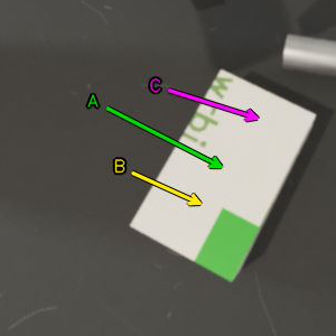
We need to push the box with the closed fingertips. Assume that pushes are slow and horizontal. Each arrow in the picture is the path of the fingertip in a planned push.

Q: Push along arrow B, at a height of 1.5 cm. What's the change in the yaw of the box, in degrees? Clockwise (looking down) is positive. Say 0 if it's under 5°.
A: -25

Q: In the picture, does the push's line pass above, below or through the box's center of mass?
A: Below it

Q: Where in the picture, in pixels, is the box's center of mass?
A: (230, 171)

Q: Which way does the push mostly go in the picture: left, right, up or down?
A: right

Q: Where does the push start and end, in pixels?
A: From (133, 173) to (199, 203)
